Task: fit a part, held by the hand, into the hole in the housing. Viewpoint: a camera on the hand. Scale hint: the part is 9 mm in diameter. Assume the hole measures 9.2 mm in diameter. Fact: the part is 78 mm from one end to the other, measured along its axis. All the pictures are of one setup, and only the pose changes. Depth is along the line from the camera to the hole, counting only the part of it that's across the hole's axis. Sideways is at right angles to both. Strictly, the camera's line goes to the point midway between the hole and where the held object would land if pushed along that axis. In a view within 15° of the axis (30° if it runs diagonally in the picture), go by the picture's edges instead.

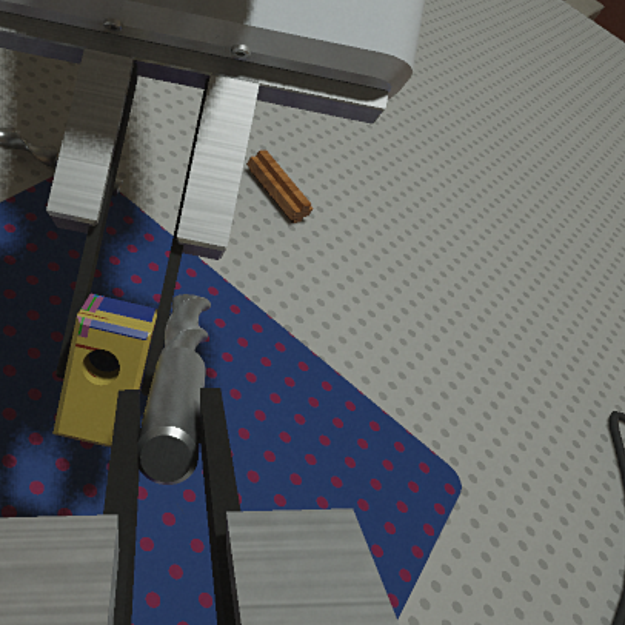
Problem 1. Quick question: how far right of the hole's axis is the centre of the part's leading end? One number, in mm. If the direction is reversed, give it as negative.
+15.8
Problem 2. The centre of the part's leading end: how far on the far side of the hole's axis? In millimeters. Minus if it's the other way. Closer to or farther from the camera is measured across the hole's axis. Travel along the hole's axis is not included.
-23.1
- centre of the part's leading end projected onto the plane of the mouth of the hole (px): (192, 299)

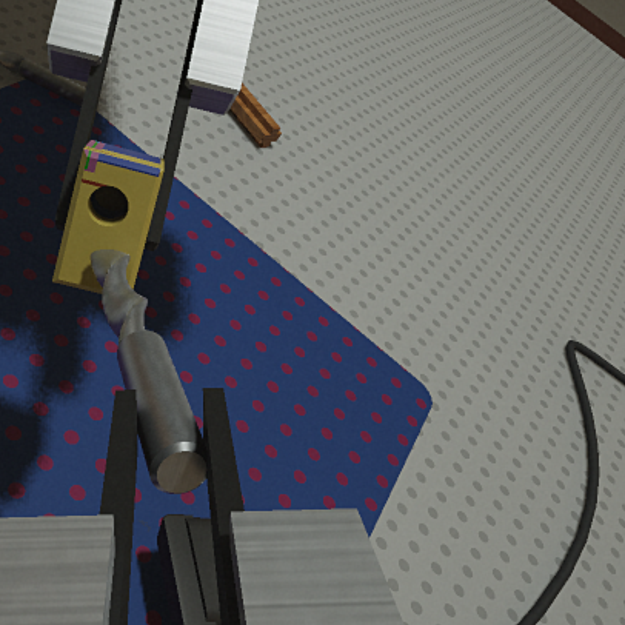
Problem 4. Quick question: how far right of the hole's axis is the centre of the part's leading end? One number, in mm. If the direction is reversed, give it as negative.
+0.2
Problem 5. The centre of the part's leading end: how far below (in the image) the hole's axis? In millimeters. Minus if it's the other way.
+11.5
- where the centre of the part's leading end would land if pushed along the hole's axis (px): (109, 256)

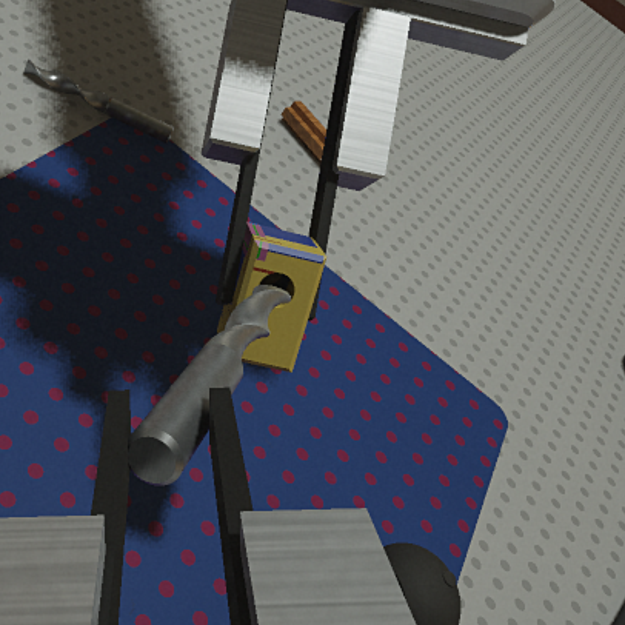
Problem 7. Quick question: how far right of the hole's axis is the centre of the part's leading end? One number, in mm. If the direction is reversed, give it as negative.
-1.2
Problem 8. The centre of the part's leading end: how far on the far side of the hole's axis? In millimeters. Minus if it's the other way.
-4.9
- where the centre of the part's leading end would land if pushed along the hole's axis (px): (264, 275)

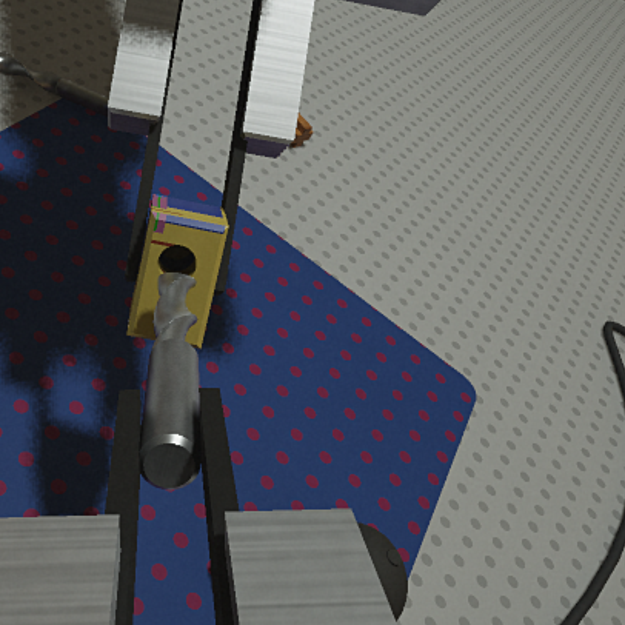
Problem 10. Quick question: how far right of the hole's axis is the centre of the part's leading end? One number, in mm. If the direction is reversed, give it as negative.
-0.1
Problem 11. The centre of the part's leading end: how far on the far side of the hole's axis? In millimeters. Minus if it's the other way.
+2.4
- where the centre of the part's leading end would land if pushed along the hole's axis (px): (177, 273)

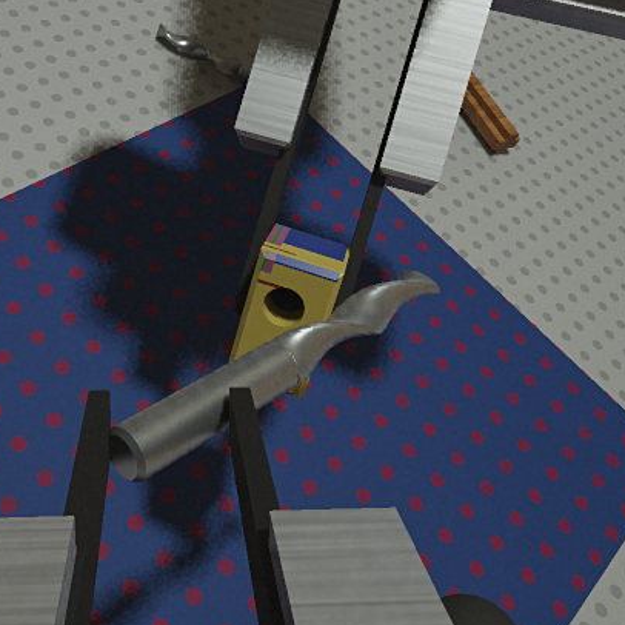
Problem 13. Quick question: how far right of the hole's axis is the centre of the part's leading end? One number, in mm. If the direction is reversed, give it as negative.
+26.4
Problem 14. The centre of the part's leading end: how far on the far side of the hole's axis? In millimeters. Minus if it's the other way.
-13.1
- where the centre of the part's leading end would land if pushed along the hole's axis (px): (420, 278)
